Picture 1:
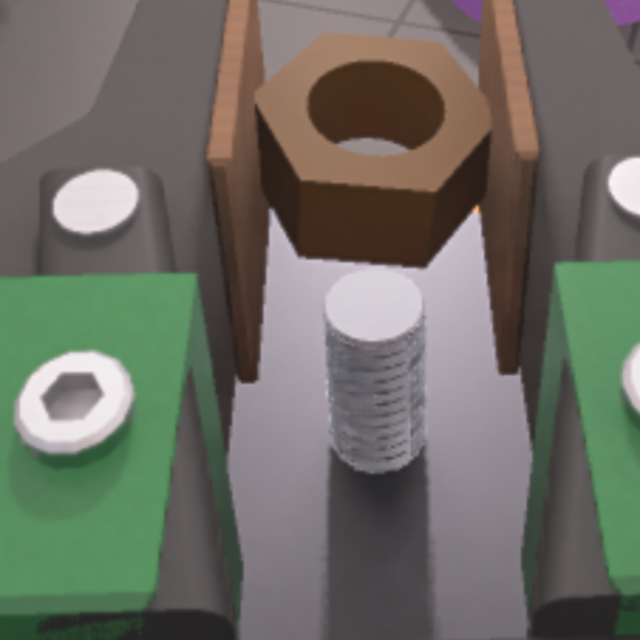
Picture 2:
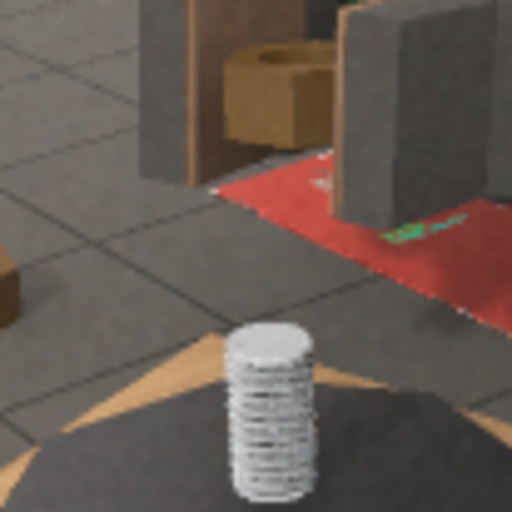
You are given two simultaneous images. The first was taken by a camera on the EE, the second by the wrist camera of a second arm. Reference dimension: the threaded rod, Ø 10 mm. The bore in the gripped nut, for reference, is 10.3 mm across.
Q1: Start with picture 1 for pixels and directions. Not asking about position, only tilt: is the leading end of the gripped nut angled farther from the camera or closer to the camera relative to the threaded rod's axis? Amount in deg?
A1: Farther, 7 degrees
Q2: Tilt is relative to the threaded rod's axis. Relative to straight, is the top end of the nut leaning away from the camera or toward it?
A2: It leans 7 degrees toward the camera.
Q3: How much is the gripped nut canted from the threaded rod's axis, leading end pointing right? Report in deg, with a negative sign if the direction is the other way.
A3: -4
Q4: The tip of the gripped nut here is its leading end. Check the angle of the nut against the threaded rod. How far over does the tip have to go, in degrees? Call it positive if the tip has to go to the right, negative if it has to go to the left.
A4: +4°
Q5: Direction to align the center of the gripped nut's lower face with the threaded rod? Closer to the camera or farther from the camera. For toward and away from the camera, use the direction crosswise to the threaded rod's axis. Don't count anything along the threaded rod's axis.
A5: Farther
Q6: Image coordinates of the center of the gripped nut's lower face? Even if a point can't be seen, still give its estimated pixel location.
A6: (369, 185)
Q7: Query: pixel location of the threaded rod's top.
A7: (373, 303)
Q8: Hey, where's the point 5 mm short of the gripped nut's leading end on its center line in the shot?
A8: (373, 139)
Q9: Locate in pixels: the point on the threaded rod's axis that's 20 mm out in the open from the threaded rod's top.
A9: (368, 135)
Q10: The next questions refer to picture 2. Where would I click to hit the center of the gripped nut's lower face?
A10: (306, 131)
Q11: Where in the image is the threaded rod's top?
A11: (268, 340)
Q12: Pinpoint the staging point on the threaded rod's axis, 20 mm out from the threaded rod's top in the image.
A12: (261, 175)
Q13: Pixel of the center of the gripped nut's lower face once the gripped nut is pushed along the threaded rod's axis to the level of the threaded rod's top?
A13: (311, 310)
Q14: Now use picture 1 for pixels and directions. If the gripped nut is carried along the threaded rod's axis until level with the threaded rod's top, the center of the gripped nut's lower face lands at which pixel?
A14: (375, 378)
